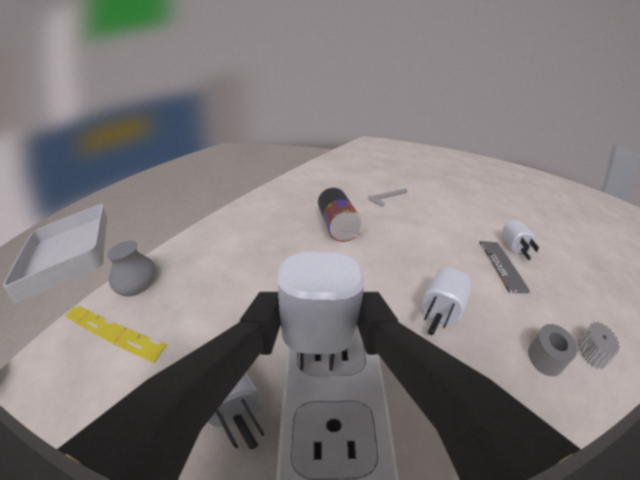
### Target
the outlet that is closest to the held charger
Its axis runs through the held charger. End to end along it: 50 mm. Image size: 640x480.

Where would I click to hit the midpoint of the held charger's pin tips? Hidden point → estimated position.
(316, 356)
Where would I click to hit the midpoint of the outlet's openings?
(331, 346)
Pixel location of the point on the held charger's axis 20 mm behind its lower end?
(318, 328)
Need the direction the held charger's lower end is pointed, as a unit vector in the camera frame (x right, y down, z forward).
[-0.04, 0.86, 0.51]
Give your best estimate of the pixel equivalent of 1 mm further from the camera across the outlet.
1.6
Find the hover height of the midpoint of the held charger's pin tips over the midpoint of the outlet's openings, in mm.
3.4
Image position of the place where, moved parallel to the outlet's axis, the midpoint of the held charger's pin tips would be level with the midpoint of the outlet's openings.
(316, 360)
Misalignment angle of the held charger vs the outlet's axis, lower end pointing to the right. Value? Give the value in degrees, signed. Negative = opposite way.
-2
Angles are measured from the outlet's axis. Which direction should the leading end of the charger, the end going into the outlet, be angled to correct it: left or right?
right
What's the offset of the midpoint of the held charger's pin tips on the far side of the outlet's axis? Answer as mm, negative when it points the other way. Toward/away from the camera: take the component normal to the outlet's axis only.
-8.7
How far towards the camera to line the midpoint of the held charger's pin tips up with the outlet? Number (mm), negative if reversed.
-8.7
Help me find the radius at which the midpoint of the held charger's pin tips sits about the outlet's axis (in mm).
11.0
